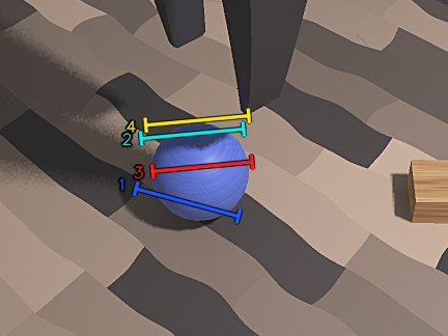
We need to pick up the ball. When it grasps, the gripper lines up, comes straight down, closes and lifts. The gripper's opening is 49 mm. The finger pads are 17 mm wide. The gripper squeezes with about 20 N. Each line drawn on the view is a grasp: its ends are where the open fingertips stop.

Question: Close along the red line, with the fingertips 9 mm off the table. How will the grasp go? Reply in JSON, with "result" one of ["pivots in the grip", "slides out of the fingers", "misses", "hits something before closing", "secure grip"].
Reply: {"result": "secure grip"}
